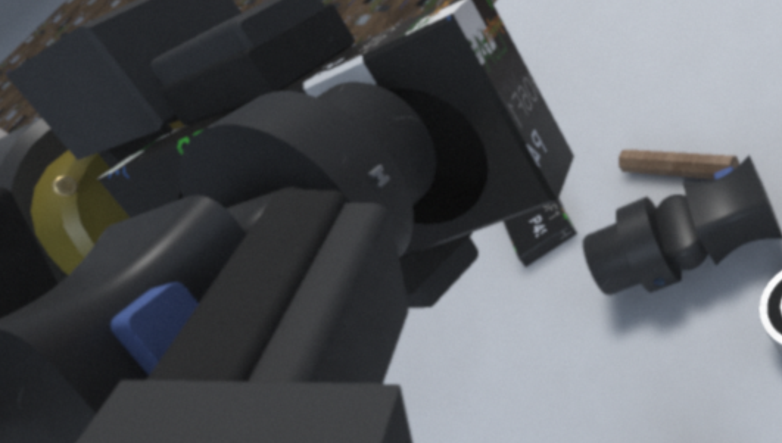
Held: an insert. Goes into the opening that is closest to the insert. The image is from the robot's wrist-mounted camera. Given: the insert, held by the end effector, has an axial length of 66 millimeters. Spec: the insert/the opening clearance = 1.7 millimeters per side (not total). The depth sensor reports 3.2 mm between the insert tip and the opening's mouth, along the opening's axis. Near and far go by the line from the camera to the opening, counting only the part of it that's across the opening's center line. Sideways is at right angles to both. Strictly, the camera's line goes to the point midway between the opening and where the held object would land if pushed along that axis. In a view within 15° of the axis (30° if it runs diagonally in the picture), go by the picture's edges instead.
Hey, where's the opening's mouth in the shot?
[414, 159]

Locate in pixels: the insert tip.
[378, 142]

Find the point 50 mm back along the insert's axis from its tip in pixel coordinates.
[146, 325]

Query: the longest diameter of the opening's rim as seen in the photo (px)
155 px

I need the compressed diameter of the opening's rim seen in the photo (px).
126 px

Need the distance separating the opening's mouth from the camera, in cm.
14.7 cm

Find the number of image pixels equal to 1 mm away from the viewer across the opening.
4.7

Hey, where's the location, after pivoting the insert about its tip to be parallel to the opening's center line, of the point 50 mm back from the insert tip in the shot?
[220, 319]

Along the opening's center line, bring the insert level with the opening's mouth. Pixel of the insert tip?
[384, 135]

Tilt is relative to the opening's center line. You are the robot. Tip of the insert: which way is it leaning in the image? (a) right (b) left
a

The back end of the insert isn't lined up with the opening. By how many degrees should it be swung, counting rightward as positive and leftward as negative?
+7°

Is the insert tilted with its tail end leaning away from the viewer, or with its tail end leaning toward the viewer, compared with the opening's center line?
Away

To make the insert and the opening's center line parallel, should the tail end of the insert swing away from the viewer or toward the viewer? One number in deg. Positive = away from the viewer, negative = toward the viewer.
-11
